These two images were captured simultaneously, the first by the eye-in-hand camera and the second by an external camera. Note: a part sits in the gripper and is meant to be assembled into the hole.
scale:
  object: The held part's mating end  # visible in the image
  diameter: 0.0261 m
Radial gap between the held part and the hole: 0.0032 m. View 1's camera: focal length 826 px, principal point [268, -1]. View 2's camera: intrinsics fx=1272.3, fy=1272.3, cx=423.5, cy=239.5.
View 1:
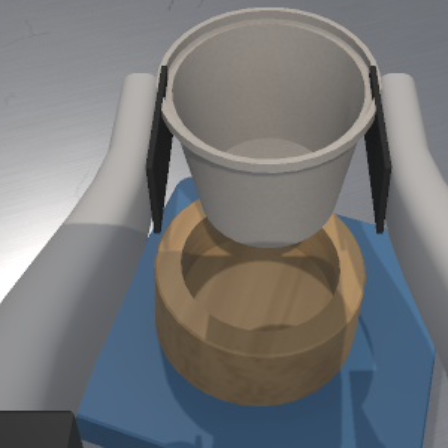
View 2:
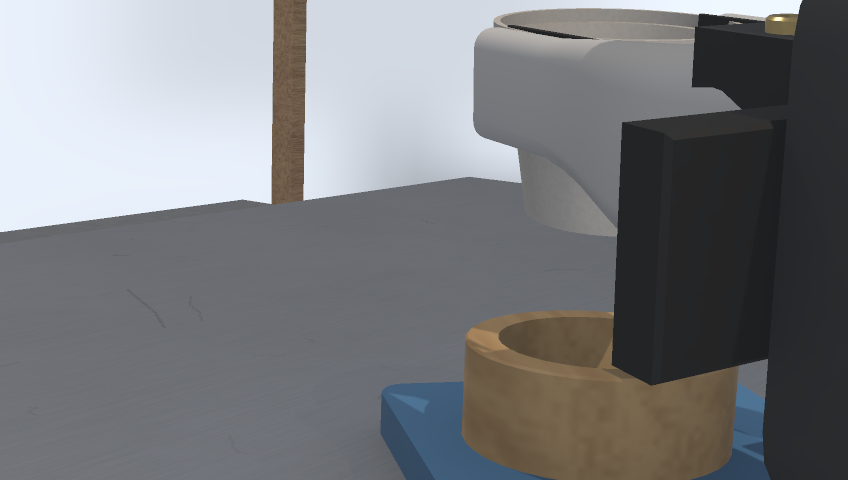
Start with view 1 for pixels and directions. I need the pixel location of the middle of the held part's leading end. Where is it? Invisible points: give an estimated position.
[268, 189]
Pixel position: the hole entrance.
[260, 261]
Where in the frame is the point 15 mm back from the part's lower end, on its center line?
[268, 135]
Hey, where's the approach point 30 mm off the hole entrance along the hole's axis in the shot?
[272, 152]
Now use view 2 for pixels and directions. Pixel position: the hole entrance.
[600, 341]
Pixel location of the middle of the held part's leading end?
[608, 212]
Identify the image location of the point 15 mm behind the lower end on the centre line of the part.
[614, 117]
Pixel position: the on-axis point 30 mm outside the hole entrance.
[611, 152]
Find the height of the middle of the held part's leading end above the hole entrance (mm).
20.7
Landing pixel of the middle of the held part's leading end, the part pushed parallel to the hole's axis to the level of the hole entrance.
[601, 341]
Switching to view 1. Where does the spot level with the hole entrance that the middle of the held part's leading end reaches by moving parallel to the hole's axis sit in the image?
[261, 261]
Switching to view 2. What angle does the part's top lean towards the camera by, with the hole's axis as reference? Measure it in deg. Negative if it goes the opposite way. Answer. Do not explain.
7
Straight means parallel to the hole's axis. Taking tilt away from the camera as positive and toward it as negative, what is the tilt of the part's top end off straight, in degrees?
-7°
